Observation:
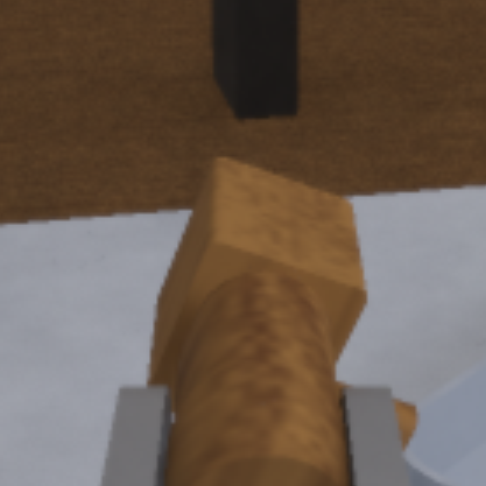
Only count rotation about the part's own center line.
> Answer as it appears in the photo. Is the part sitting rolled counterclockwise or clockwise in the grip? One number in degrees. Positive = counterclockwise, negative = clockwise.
-21.0
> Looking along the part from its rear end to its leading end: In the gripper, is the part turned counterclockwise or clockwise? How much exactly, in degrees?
21.0° clockwise
